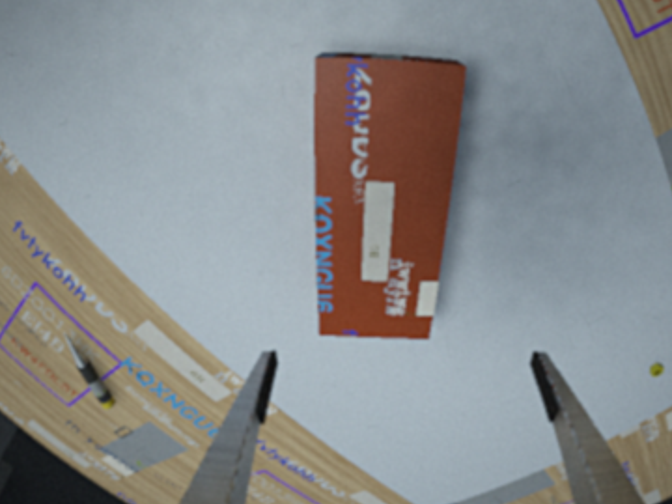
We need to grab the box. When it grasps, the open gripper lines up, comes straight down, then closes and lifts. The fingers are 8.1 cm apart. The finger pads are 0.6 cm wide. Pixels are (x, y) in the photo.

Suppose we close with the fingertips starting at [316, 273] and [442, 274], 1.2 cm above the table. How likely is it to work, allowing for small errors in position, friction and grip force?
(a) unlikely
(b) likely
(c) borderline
b
